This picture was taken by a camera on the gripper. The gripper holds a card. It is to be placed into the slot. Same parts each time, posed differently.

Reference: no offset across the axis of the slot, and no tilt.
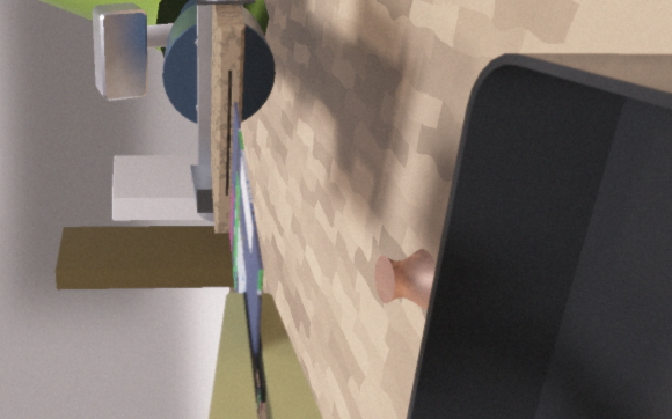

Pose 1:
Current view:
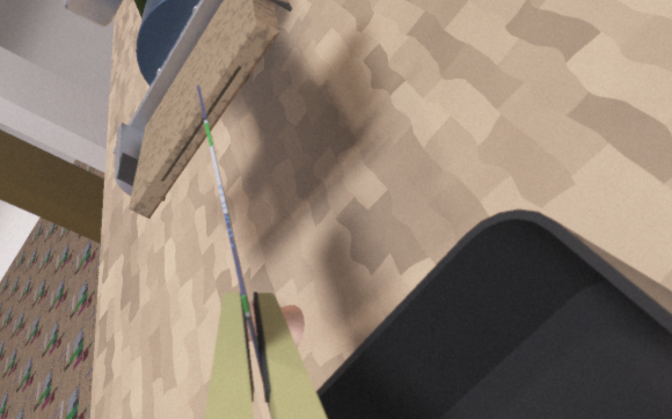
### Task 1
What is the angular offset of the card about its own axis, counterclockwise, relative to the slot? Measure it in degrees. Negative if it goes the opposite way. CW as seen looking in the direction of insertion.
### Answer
42

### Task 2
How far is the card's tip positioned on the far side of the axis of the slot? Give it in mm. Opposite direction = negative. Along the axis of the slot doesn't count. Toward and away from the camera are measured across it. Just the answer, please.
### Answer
2.2

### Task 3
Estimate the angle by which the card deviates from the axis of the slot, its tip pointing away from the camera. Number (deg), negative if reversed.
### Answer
-4
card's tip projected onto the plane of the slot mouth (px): (213, 133)

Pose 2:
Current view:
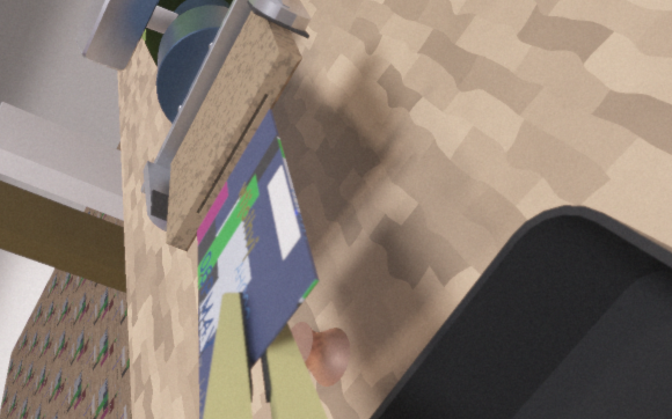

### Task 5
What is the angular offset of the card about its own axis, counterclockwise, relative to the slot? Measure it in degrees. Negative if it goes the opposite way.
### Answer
0

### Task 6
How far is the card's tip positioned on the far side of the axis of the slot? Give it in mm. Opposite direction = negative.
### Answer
-0.1

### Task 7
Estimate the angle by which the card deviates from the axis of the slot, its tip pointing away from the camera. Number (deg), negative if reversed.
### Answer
0
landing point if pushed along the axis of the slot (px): (230, 157)

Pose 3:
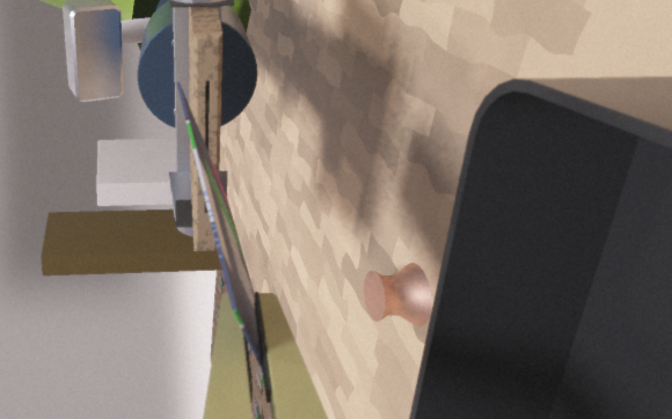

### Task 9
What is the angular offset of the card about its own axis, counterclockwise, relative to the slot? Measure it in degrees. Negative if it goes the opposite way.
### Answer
19

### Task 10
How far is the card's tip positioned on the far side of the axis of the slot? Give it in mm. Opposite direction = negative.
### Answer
-9.0

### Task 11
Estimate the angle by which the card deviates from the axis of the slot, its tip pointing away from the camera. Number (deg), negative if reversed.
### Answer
-10
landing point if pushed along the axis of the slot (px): (202, 129)

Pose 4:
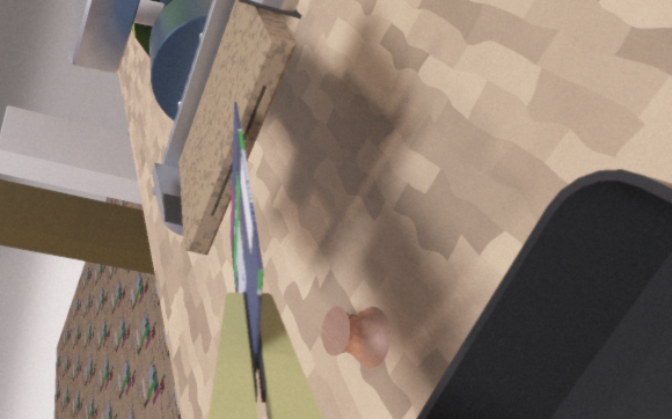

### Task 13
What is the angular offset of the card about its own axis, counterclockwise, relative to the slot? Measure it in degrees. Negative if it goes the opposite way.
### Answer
18

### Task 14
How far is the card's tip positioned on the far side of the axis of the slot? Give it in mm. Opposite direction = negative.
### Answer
4.4

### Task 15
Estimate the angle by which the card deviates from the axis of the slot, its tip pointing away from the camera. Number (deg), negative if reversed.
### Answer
3
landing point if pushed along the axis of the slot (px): (232, 167)

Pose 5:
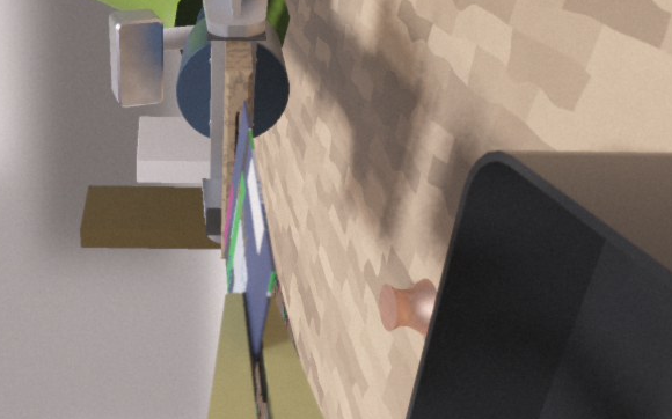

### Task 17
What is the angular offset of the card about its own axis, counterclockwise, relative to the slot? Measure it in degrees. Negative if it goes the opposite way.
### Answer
-6

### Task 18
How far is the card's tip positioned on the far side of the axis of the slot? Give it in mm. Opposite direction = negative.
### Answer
-16.2

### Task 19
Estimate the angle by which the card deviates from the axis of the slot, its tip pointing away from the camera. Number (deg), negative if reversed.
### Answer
4
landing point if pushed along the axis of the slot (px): (233, 137)

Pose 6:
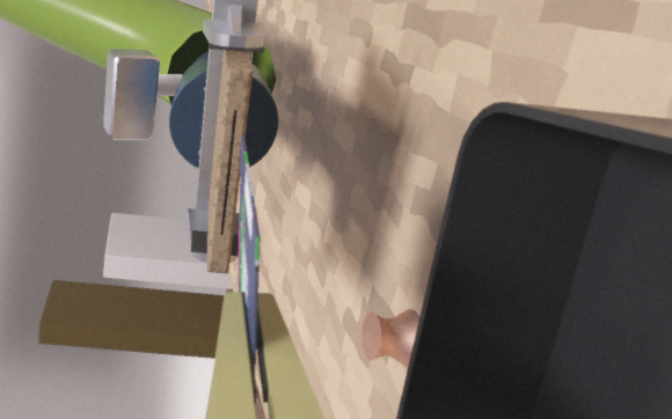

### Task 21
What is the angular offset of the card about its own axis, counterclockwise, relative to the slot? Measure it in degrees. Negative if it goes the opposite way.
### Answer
5

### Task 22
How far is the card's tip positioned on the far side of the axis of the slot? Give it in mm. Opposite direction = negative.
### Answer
0.6

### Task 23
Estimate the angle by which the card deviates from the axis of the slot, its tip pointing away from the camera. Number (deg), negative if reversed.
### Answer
5
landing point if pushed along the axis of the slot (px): (238, 176)

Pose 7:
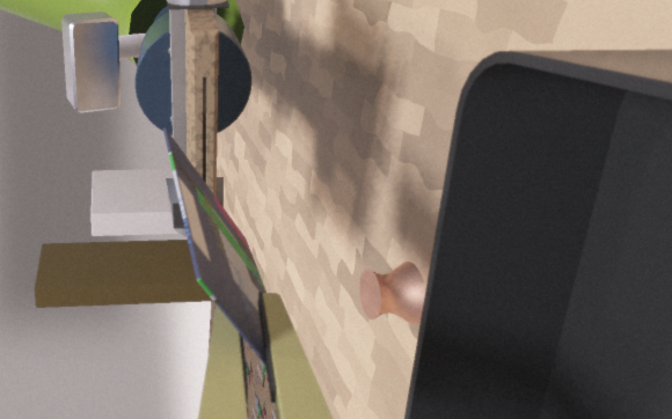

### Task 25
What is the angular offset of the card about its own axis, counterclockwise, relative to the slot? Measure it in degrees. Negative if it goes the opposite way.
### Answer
32

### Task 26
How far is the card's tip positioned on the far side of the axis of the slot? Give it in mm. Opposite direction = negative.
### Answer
7.4

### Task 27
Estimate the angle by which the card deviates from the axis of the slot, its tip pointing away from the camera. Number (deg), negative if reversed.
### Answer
2
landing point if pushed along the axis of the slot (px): (204, 165)
